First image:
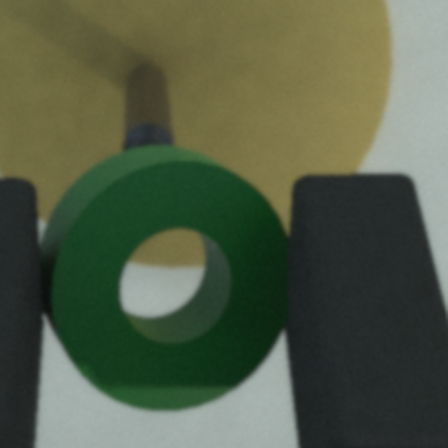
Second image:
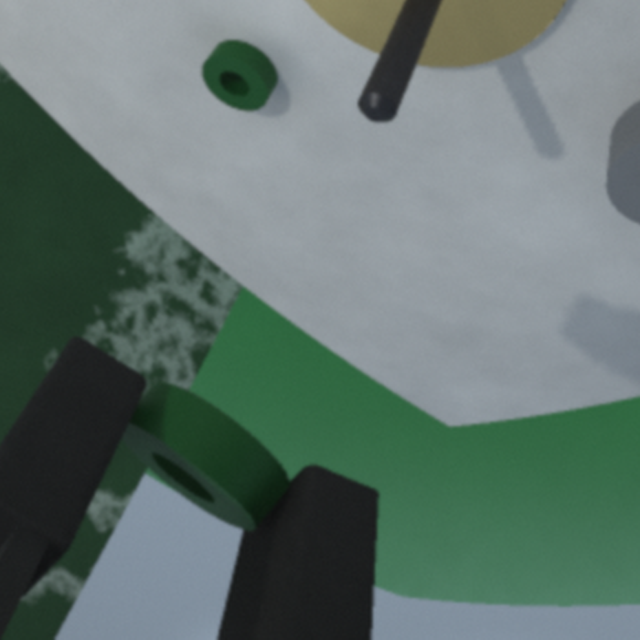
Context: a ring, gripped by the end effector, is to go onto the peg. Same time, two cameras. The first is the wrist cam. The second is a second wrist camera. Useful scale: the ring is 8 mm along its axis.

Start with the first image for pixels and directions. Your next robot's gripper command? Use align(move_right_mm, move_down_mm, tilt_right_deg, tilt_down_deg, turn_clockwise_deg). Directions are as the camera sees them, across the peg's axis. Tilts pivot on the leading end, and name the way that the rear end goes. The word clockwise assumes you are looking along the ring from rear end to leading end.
align(-0.1, 3.3, -14, 2, 0)
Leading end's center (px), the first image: (153, 263)
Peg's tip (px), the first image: (148, 152)
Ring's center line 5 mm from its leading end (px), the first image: (167, 277)
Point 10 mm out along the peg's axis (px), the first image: (149, 168)
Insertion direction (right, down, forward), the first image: [-0.03, -0.06, 1.00]
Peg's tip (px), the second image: (374, 114)
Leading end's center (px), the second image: (219, 437)
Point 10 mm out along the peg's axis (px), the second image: (356, 154)
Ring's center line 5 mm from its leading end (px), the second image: (196, 462)
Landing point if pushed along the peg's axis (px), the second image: (365, 123)
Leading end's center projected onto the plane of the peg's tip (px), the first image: (149, 128)
